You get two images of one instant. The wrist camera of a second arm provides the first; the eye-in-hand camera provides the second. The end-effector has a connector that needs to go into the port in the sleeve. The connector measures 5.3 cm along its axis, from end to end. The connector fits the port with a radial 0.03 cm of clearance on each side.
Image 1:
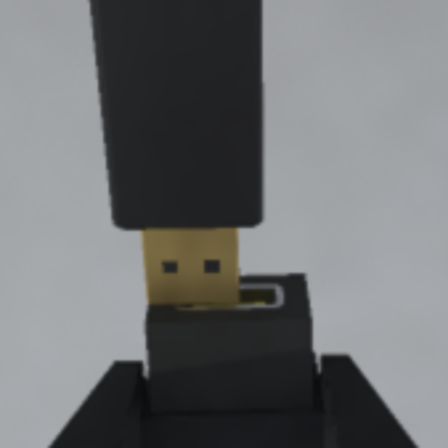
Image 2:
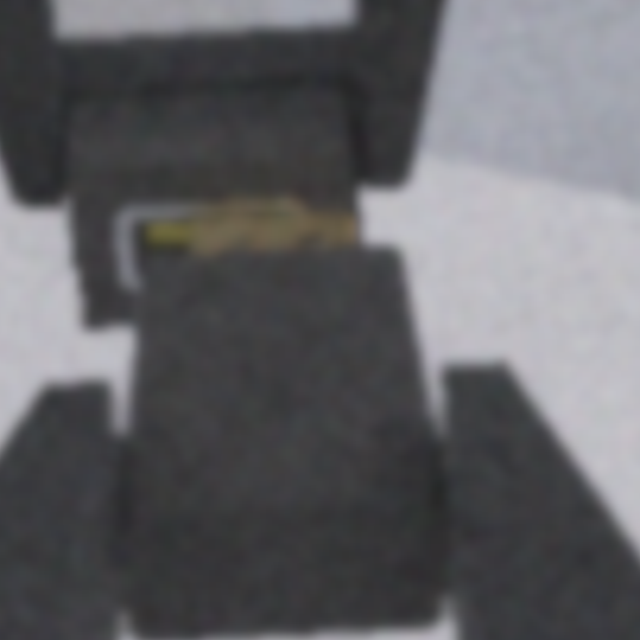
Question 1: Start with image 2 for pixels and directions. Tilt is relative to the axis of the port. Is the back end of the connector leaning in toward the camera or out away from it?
toward
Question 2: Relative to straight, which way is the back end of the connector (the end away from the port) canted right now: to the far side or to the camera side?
Camera side
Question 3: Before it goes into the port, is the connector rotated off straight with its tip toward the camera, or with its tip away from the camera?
It's rotated with its tip away from the camera.
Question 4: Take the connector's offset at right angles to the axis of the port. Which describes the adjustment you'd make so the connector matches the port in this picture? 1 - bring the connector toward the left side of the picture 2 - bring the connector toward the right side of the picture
1
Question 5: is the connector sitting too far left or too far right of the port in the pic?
too far right
